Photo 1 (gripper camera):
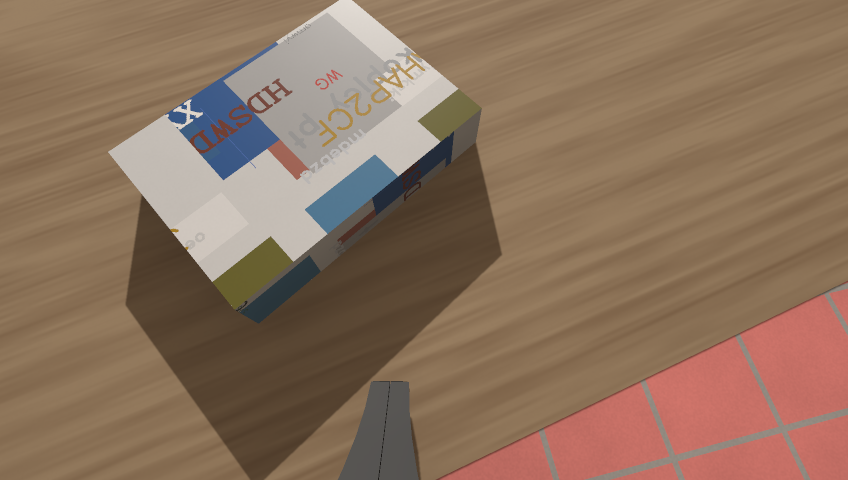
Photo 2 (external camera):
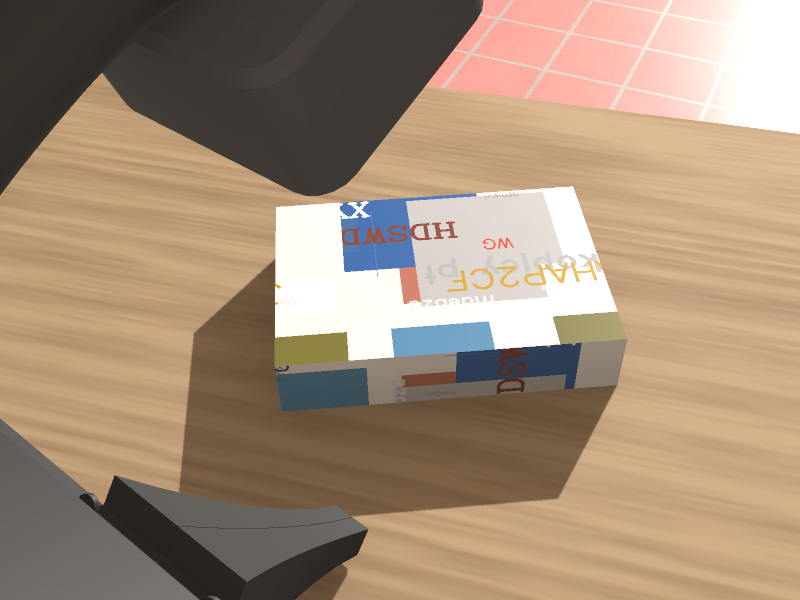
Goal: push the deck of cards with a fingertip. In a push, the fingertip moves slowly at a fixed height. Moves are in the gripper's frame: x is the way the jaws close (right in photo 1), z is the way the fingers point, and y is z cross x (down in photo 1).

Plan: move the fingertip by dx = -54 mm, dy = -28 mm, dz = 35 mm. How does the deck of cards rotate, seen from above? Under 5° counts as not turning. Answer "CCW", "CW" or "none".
CW

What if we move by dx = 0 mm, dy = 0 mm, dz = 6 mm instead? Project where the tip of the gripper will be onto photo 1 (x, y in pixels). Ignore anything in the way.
(392, 371)

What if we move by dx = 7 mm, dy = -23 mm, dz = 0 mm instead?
(416, 325)
